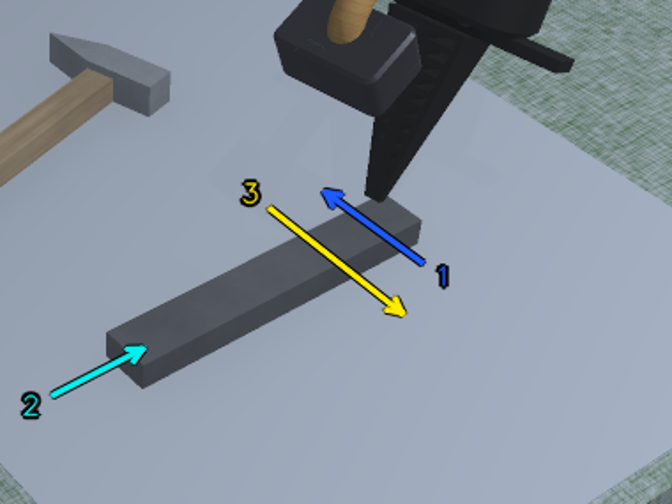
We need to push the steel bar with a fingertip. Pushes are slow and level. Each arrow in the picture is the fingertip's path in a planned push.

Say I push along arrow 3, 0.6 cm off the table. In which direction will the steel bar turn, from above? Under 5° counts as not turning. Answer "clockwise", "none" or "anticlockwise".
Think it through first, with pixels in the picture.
The push goes from (270, 208) to (402, 312).
In the picture, it goes mostly right.
The center of mass is at (269, 285).
The push's line passes above the center of mass.
Pushing right, above the center of mass, turns it clockwise.
Answer: clockwise
